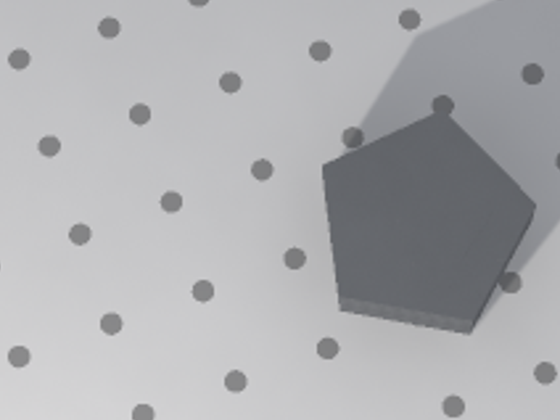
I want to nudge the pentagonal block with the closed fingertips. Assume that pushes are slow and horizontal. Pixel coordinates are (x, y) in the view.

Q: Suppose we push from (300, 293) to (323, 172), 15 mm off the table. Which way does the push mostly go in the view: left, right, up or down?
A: up

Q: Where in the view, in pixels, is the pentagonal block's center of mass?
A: (421, 227)

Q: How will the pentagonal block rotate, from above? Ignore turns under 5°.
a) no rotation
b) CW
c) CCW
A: b
